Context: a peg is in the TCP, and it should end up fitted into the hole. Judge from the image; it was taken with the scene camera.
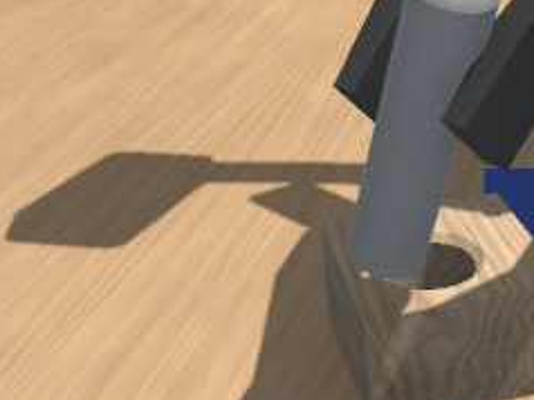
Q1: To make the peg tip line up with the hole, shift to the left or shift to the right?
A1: Right
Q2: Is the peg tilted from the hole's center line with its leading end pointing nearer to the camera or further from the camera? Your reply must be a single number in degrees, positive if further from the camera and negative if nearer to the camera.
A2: +13
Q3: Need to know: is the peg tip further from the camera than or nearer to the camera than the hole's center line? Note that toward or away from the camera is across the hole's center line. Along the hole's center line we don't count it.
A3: Nearer
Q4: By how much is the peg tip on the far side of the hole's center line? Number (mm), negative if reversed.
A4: -13.8
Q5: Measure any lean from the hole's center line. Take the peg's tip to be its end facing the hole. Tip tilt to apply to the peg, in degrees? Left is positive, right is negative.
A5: -14°
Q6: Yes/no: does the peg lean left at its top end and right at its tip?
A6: no
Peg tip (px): (385, 253)
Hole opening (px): (428, 259)
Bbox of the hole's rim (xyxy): [382, 235, 476, 285]
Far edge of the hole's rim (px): (426, 235)
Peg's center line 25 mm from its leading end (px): (408, 163)
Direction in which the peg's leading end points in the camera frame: [-0.18, 0.82, 0.54]
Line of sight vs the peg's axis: 48 deg
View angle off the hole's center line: 59 deg
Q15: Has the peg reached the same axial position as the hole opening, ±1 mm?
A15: No
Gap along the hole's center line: 10.1 mm
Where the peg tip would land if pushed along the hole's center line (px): (387, 294)
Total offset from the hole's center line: 16.8 mm
